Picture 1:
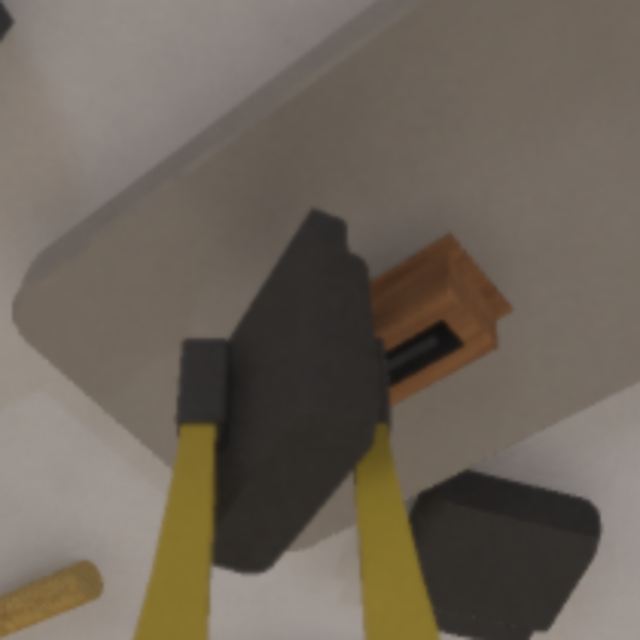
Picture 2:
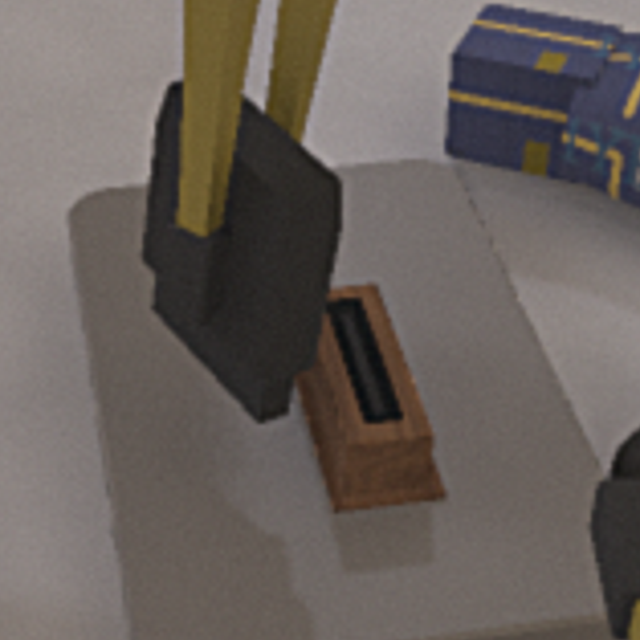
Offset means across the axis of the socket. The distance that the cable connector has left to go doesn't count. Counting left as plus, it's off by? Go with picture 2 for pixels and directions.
22 mm
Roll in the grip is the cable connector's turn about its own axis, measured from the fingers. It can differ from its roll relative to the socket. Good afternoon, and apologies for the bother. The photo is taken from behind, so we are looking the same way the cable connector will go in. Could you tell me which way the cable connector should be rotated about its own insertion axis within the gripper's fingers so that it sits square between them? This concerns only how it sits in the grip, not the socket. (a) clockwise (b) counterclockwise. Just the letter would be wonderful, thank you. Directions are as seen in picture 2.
b
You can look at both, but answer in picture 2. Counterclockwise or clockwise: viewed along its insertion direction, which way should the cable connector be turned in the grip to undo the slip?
It should be turned counterclockwise in the grip.
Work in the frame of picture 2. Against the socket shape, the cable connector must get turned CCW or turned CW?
CW
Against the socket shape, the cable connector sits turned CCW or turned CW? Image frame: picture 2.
CCW
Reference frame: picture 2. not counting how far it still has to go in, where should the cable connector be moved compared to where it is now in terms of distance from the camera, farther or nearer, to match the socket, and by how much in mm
farther, 3 mm
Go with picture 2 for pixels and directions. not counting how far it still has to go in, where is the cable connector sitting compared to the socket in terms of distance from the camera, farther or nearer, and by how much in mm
nearer, 3 mm
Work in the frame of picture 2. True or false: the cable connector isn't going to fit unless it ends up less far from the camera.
False
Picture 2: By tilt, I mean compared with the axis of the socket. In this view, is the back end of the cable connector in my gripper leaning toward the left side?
No
